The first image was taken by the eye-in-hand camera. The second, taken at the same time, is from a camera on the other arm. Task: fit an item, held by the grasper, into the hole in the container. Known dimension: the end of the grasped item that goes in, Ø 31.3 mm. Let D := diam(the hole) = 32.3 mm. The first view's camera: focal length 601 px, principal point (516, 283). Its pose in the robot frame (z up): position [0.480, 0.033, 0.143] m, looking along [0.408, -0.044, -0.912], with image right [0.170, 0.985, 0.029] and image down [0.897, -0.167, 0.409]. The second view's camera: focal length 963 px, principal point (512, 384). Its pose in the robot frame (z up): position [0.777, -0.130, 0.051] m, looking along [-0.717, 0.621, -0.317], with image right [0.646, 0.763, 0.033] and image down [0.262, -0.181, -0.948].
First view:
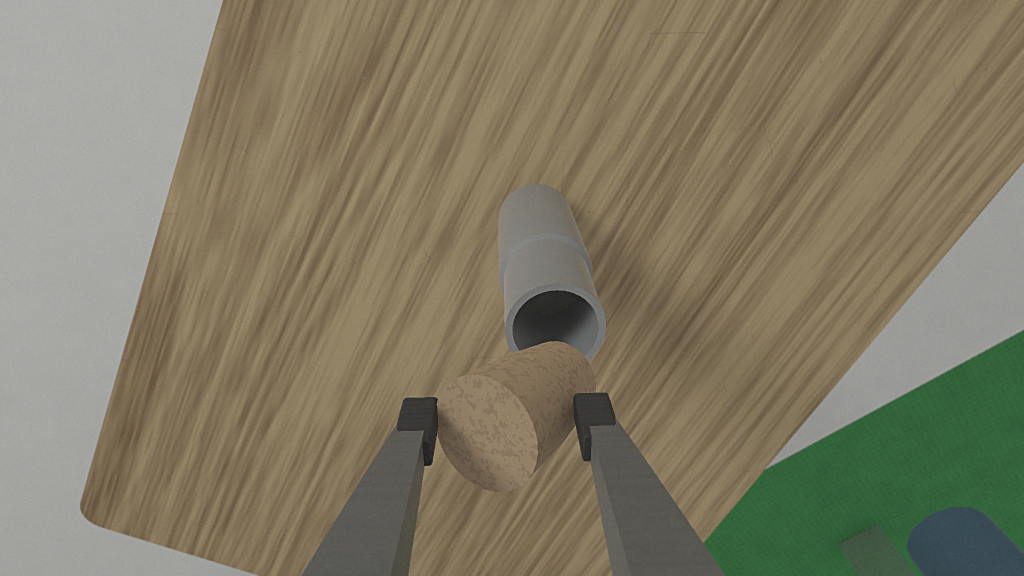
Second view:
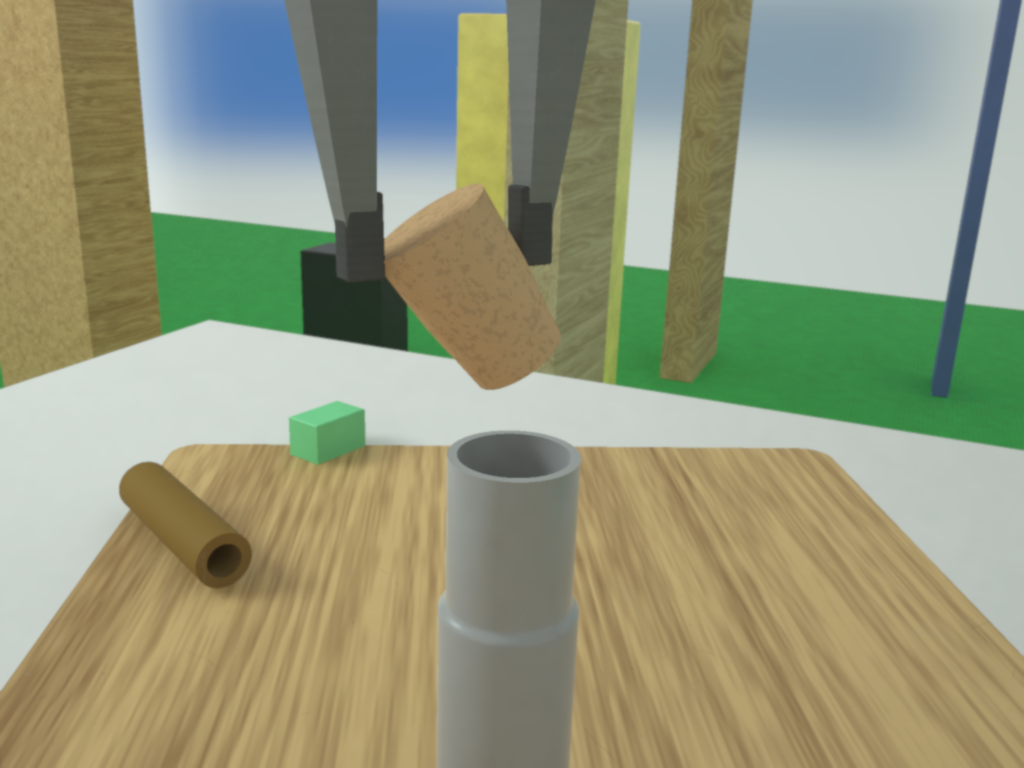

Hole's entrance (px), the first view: (555, 329)
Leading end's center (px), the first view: (559, 379)
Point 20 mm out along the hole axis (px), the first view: (560, 357)
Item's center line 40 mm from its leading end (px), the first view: (492, 427)
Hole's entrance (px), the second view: (514, 454)
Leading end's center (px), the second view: (519, 358)
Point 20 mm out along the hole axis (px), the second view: (516, 387)
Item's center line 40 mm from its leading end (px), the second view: (436, 236)
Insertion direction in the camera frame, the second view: [-0.03, 0.95, 0.32]
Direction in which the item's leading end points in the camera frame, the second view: [0.52, 0.76, 0.40]
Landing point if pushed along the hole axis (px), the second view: (515, 458)
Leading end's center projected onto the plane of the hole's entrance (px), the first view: (552, 336)

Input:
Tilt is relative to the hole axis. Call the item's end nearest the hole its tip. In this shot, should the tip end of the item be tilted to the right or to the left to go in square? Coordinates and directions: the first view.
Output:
It should be tilted to the left.

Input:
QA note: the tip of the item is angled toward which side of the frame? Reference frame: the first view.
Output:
Right

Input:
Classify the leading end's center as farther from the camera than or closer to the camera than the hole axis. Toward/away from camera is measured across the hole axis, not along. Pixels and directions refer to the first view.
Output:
Farther

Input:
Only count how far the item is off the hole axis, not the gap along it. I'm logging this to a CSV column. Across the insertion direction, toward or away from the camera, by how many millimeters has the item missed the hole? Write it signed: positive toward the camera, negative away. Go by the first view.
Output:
-2.5

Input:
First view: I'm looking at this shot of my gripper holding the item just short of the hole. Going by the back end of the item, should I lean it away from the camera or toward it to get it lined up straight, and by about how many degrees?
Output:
Away from the camera, 17°

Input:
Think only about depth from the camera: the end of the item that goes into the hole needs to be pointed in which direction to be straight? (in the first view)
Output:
Toward the camera
